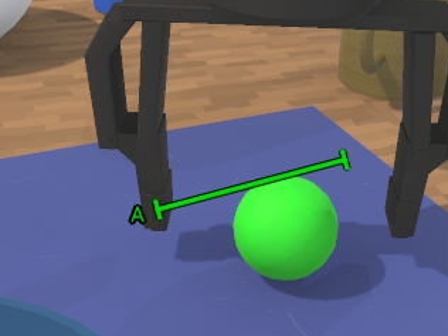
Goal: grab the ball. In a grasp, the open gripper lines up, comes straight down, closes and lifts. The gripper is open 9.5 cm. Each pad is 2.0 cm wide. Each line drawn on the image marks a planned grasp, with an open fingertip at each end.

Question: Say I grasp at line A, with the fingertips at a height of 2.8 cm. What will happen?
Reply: A finger catches its edge, and pushes it aside.
